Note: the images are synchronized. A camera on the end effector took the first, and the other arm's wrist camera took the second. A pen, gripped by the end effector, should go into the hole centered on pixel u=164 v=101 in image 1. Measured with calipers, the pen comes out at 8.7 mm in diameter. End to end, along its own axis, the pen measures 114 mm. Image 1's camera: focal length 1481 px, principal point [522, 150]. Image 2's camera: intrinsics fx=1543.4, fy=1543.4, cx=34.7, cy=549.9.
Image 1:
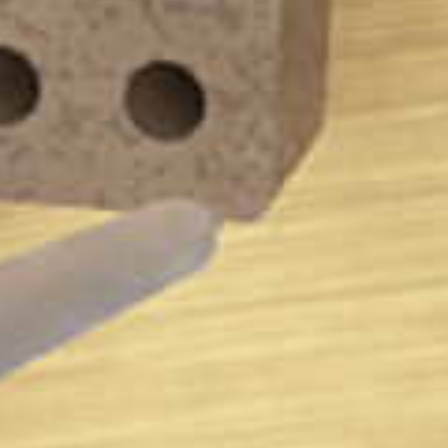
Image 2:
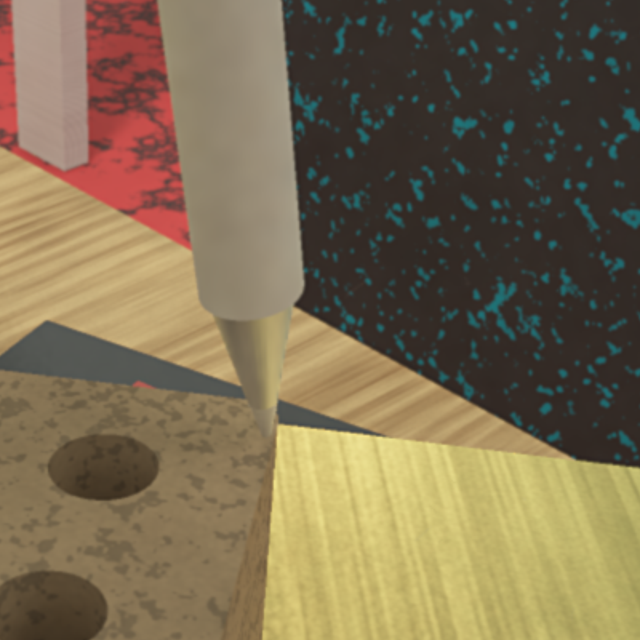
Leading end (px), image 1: [222, 216]
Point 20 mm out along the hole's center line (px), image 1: [116, 139]
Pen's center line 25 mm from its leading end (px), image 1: [147, 251]
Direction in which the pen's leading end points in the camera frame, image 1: [0.11, -0.10, 0.99]
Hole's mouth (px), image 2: [103, 466]
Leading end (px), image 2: [266, 434]
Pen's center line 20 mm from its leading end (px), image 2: [245, 244]
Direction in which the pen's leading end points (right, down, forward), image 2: [0.18, 0.71, 0.68]
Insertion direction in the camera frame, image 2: [0.04, 0.77, 0.64]
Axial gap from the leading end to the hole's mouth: 0 mm
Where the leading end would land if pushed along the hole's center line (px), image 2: [266, 436]
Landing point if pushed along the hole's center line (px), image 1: [223, 216]

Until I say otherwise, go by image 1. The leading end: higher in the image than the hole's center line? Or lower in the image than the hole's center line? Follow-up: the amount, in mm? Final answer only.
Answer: Lower, 14 mm

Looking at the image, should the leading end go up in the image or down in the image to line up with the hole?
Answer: Up

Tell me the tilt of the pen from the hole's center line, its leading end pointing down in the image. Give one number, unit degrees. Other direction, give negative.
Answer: 7.6

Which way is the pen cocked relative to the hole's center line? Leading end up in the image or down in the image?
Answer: Down
